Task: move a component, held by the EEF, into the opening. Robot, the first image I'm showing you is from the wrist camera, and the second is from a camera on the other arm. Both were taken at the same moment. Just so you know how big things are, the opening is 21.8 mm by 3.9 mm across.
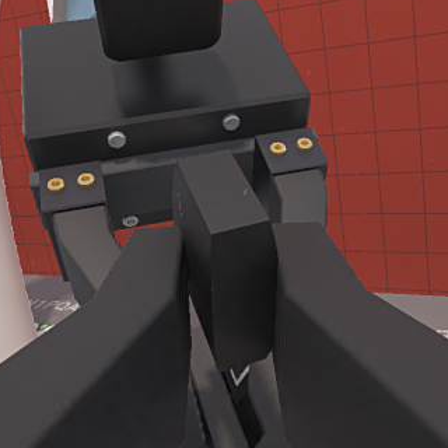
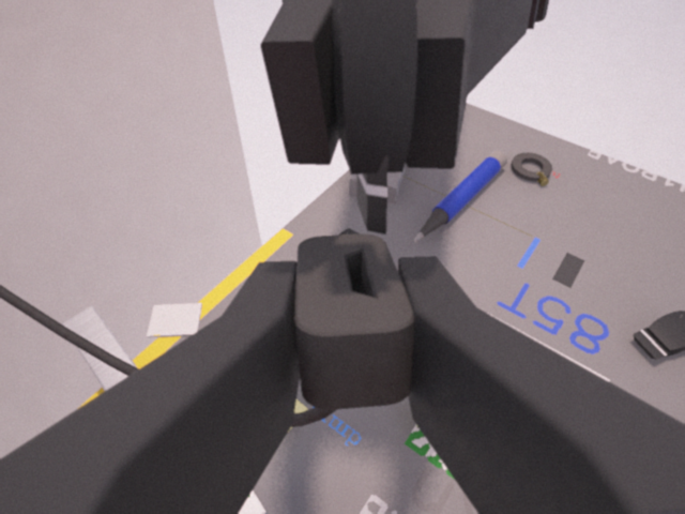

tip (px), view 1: [227, 360]
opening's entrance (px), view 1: [241, 401]
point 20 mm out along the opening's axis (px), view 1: [241, 343]
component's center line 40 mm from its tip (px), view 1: [221, 206]
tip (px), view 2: [369, 216]
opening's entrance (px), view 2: [358, 271]
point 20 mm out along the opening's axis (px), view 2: [356, 175]
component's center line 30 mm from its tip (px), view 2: [369, 43]
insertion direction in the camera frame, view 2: [0.02, 0.91, 0.42]
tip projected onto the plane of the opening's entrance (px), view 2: [370, 275]
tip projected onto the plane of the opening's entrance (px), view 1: [228, 395]

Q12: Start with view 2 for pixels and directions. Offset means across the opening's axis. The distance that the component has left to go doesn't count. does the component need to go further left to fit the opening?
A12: yes

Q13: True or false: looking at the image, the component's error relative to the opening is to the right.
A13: True

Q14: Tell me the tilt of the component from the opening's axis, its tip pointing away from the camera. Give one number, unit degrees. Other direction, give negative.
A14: 0

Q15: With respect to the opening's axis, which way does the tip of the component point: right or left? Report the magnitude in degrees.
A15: 0°

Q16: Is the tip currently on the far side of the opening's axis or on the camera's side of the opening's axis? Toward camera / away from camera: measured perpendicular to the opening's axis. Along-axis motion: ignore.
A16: camera's side

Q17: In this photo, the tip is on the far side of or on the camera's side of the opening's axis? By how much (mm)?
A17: camera's side, 2 mm

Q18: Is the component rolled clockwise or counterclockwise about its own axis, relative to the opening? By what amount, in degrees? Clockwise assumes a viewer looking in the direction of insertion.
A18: counterclockwise, 1°
